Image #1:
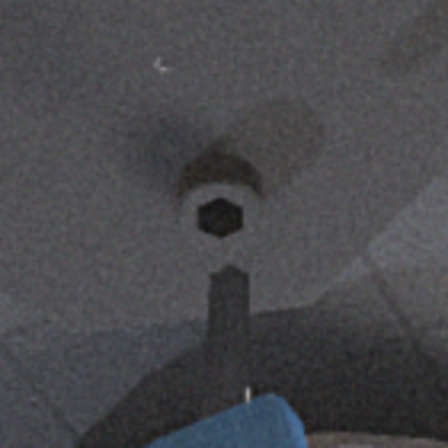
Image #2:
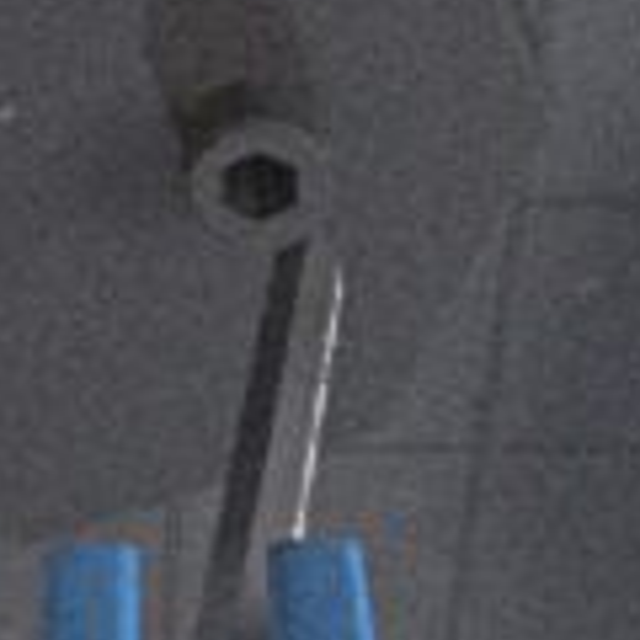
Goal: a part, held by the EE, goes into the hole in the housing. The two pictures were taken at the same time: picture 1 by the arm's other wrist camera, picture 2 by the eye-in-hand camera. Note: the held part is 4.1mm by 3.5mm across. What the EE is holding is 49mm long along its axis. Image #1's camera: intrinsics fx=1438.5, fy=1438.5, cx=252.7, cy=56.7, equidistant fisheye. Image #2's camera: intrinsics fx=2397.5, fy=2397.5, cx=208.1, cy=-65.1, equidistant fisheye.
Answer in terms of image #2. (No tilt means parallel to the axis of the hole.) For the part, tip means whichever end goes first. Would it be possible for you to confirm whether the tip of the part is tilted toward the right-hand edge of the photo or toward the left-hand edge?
It is tilted toward the right-hand edge.
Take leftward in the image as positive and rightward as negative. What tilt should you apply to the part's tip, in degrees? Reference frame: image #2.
9°
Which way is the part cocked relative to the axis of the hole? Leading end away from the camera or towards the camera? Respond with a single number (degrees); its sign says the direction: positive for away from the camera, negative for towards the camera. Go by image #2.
4
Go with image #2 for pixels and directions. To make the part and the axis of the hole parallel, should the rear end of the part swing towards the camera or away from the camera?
away
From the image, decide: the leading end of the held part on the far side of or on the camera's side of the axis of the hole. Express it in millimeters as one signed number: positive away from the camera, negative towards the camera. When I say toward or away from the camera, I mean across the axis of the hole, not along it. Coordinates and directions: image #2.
0.6
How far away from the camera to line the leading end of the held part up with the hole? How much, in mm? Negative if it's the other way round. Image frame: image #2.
-0.6
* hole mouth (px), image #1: [220, 218]
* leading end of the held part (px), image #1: [230, 283]
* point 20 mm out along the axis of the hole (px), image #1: [223, 363]
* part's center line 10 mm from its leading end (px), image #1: [228, 341]
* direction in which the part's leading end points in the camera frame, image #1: [0.00, -0.34, 0.94]
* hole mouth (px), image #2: [259, 187]
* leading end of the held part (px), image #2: [308, 266]
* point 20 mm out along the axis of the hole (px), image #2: [277, 425]
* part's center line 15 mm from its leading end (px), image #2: [276, 441]
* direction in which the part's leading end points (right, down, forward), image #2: [0.14, -0.43, 0.89]
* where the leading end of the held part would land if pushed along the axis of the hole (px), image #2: [301, 192]
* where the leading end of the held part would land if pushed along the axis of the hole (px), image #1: [228, 237]
